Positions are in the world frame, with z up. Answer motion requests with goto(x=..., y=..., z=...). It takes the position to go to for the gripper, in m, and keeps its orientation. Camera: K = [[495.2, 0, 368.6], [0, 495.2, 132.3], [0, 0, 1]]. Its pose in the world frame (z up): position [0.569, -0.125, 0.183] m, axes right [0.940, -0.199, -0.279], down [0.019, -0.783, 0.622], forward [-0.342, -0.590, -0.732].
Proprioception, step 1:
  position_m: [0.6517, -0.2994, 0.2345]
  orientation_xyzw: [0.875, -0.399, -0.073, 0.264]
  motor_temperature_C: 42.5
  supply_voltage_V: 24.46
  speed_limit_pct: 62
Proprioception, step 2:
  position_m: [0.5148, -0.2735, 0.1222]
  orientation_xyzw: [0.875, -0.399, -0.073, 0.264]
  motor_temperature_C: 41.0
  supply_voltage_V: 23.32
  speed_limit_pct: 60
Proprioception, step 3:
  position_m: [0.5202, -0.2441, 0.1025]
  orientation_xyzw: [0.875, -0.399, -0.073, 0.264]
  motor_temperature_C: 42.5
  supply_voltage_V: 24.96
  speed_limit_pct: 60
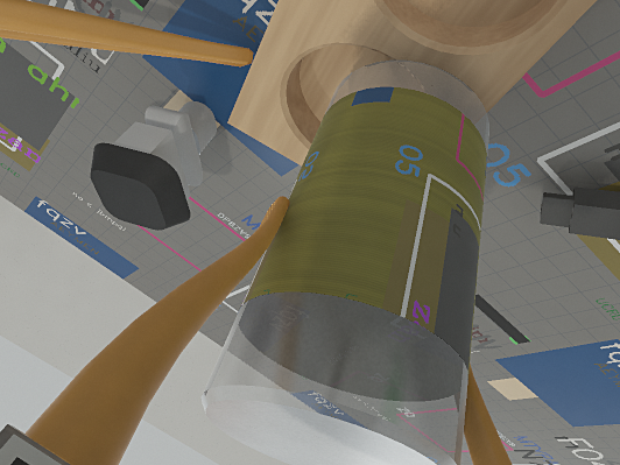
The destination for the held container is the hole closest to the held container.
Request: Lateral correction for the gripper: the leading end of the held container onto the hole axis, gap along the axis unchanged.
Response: goto(x=0.4962, y=-0.2459, z=0.1025)

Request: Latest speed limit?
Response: 60%

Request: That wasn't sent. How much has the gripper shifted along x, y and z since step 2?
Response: [0.0054, 0.0294, -0.0197]
